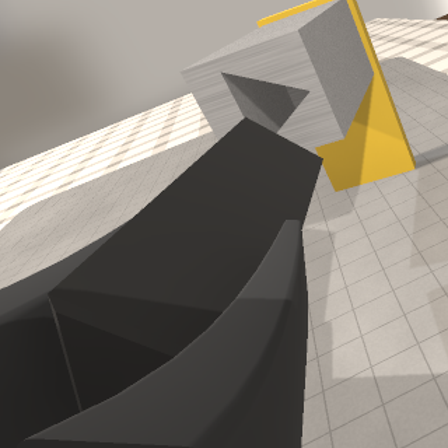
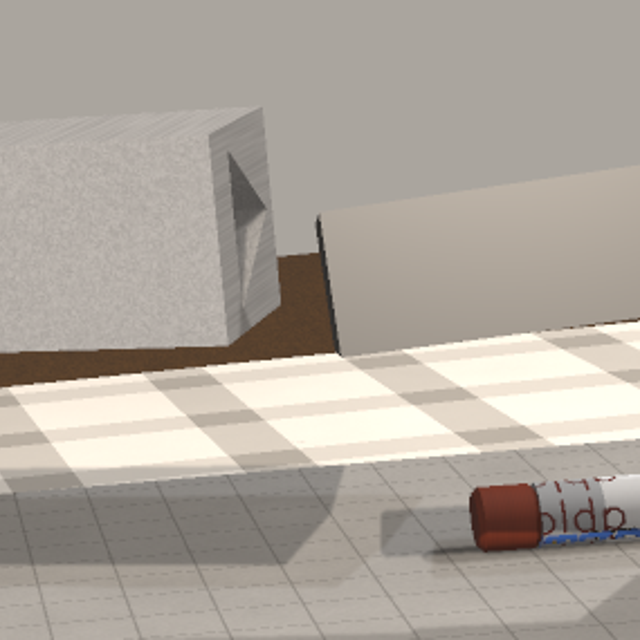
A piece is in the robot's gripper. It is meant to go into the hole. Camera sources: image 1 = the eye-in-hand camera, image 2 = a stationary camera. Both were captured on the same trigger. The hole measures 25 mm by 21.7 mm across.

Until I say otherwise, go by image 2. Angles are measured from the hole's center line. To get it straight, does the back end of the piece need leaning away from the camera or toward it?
Toward the camera
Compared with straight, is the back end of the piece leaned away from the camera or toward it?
Away from the camera
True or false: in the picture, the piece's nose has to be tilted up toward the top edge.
True
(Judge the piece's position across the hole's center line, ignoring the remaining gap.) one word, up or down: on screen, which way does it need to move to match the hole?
up
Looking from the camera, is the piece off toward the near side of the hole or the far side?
Far side
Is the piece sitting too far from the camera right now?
Yes
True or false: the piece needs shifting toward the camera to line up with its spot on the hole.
True
